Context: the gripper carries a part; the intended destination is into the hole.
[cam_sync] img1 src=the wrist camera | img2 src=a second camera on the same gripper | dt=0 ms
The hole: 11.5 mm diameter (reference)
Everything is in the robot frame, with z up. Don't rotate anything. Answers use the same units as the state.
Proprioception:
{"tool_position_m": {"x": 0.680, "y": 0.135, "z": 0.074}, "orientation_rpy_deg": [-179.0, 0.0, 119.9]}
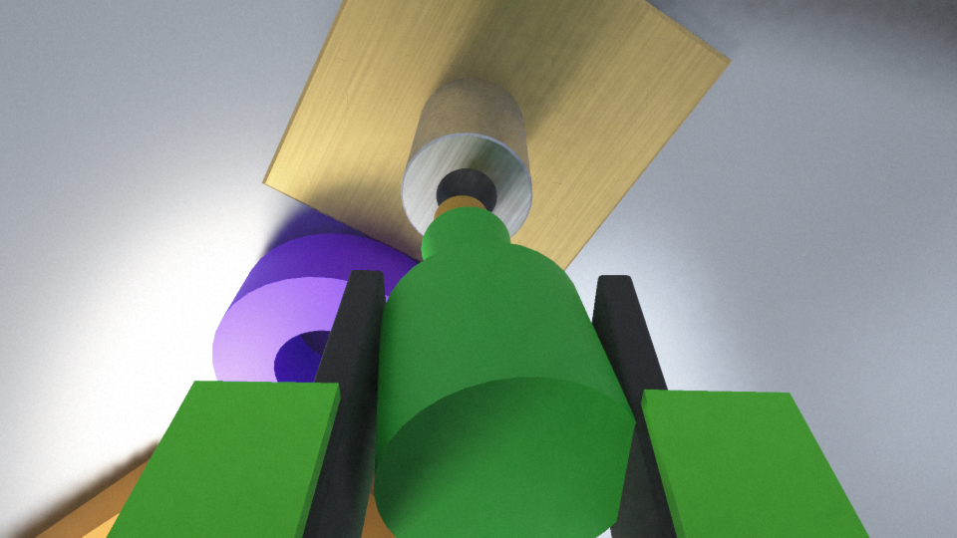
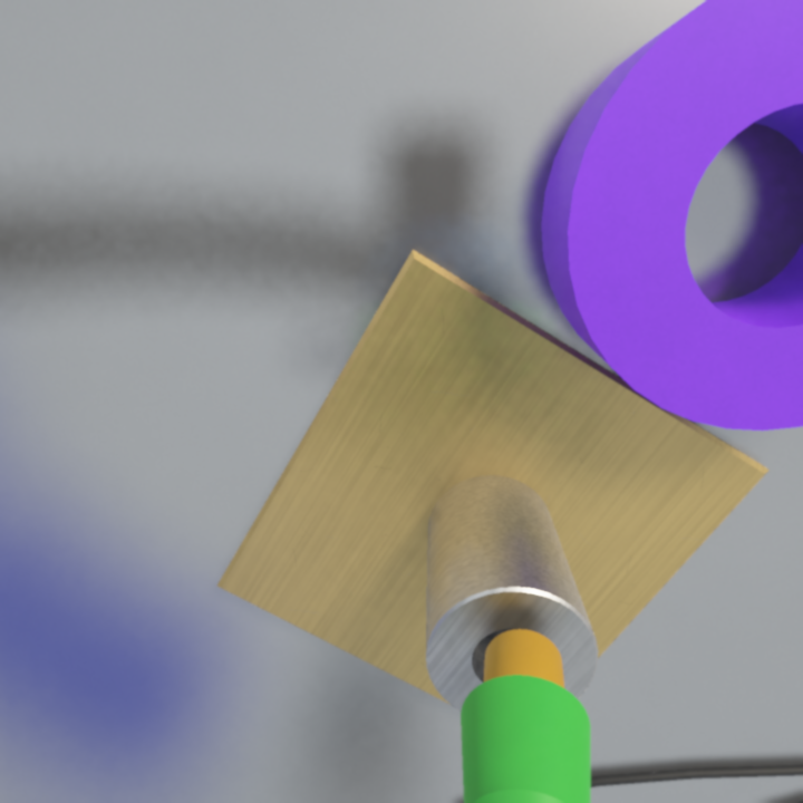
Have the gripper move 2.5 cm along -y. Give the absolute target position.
{"x": 0.680, "y": 0.110, "z": 0.074}
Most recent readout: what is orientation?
[-179.0, 0.0, 119.9]
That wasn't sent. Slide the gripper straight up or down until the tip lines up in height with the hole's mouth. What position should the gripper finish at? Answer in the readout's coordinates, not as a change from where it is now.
{"x": 0.680, "y": 0.135, "z": 0.071}
